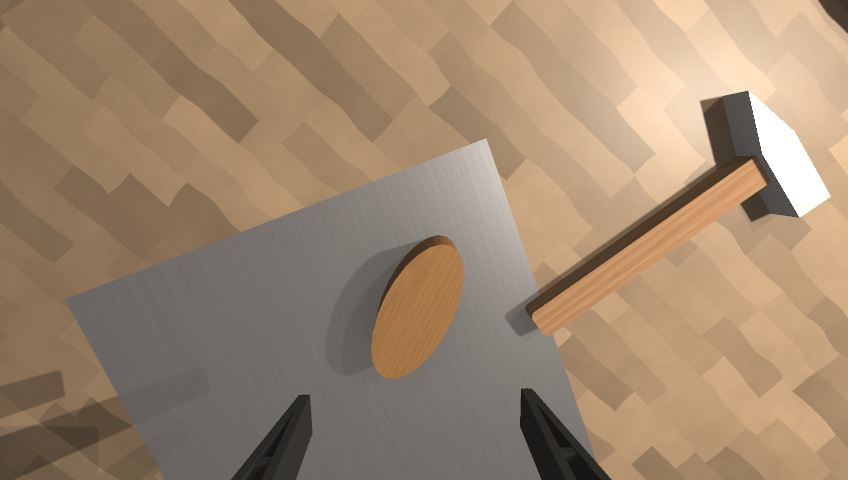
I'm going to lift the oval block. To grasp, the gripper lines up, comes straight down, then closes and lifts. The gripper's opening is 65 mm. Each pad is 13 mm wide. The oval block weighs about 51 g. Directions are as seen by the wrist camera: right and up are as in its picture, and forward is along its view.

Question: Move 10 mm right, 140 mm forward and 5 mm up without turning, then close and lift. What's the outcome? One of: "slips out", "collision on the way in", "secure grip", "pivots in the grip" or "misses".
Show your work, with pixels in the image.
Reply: Open fingertips: (384, 318) and (487, 315)
Their height above the table: 6 mm
Way in: a finger hits the oval block at (375, 322).
Answer: collision on the way in

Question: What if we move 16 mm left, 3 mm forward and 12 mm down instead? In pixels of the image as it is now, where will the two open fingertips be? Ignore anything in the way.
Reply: (262, 449) and (467, 442)

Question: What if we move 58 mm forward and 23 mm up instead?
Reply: (345, 309) and (491, 305)

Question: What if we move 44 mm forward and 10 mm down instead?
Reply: (339, 395) and (496, 391)
